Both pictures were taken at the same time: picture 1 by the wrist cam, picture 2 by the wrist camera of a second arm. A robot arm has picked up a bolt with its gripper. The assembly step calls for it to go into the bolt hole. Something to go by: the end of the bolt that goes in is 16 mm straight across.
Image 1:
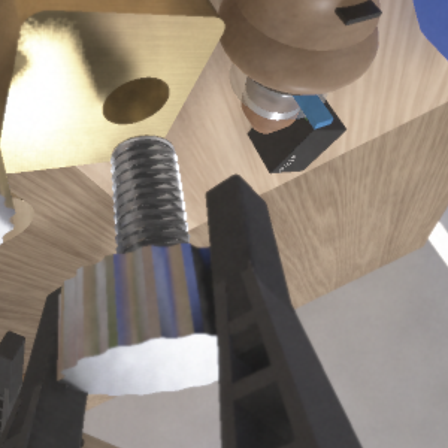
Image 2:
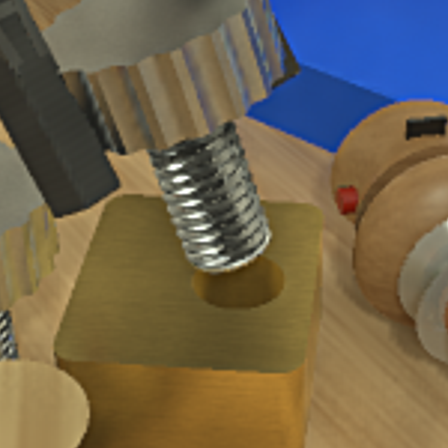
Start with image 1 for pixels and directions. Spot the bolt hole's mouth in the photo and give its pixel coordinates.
(136, 102)
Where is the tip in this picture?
(143, 153)
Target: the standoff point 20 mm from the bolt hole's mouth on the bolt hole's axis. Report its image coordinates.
(165, 168)
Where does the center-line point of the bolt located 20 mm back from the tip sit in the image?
(151, 228)
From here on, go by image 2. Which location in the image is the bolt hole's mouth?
(238, 280)
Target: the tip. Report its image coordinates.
(229, 247)
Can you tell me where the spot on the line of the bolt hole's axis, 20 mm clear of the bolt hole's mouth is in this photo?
(236, 192)
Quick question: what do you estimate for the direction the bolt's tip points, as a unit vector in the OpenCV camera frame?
[0.24, 0.72, 0.66]
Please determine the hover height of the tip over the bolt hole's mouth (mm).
11.7
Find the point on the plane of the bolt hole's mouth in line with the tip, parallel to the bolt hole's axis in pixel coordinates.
(231, 297)
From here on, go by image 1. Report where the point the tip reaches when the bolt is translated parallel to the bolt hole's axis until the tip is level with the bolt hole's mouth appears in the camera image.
(127, 116)
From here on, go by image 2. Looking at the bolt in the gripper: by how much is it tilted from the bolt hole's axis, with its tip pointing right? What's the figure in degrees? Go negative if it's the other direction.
+14.9
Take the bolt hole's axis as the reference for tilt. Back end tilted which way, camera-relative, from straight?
Away from the camera.
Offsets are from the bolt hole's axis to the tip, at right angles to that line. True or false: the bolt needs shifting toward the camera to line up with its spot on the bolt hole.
False
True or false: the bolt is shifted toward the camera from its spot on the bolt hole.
True
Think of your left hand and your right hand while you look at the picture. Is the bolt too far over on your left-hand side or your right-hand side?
It's too far over on the left-hand side.
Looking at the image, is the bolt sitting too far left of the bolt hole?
Yes
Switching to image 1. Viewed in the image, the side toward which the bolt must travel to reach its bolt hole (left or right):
Right
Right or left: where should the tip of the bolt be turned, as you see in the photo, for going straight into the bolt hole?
left
